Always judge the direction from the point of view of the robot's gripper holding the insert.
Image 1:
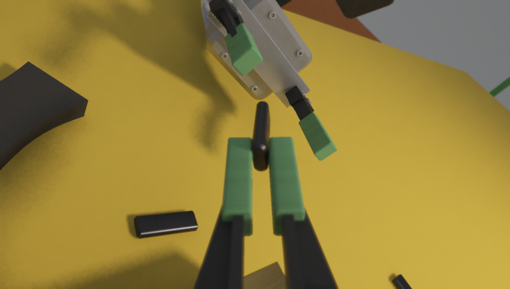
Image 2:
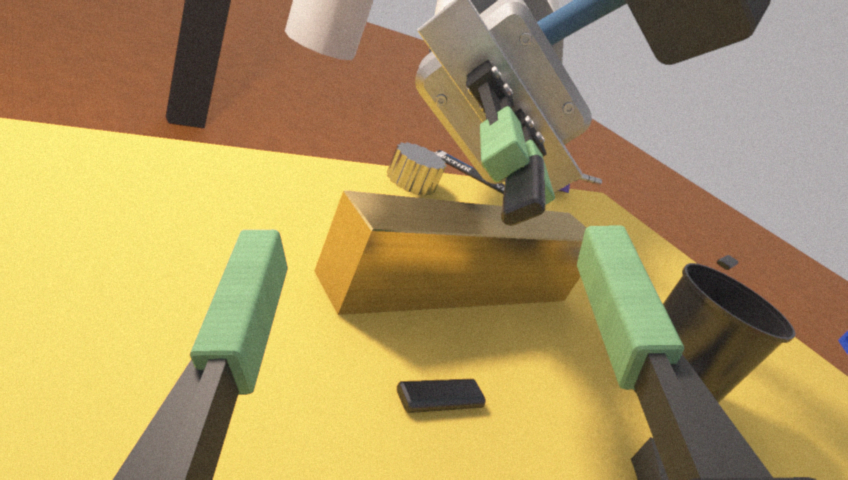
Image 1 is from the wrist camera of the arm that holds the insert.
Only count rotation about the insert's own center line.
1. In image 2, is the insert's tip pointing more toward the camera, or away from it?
toward
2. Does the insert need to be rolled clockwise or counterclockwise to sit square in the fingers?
clockwise
